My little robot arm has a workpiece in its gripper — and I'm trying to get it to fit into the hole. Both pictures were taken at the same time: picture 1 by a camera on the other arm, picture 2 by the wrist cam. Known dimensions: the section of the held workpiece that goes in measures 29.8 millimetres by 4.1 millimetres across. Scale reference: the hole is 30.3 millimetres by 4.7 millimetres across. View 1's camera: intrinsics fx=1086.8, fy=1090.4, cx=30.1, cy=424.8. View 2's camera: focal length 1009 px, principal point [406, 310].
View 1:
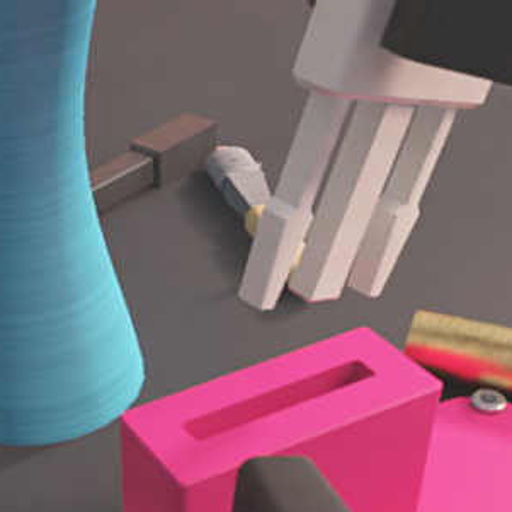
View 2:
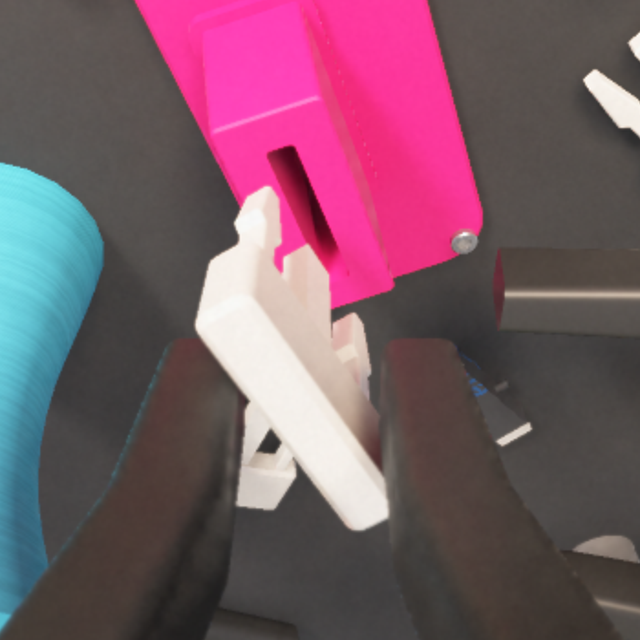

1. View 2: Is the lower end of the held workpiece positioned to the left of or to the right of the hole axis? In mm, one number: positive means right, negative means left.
-1.9

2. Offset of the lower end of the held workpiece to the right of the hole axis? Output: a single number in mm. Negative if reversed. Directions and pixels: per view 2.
-1.9

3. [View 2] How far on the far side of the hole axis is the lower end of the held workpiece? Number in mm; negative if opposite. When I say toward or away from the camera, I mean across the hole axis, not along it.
-4.3

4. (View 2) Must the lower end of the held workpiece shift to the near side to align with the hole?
no

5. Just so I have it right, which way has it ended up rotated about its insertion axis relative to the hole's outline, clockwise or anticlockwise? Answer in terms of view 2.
Anticlockwise

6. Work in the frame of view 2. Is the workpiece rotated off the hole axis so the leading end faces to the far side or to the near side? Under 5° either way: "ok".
far side

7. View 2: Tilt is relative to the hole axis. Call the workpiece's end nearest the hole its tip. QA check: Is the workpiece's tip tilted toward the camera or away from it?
The tip is tilted 20° away from the camera.

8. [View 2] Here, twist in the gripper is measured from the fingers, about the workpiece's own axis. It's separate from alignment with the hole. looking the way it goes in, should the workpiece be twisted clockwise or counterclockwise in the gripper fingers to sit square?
clockwise

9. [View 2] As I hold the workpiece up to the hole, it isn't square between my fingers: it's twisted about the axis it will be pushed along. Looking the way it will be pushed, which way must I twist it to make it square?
Clockwise
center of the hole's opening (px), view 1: [280, 398]
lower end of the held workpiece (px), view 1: [311, 295]
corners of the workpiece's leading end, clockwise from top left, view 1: [236, 295], [357, 282], [380, 295], [259, 309]
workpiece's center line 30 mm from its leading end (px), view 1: [399, 72]
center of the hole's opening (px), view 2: [310, 218]
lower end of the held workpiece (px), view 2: [306, 264]
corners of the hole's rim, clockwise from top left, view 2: [264, 152], [293, 143], [350, 276], [325, 284]
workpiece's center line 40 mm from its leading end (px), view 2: [304, 409]
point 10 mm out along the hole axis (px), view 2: [318, 260]
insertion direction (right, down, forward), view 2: [-0.19, -0.71, 0.68]
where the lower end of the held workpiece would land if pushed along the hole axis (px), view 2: [295, 200]
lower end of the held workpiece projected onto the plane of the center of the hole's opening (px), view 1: [303, 384]
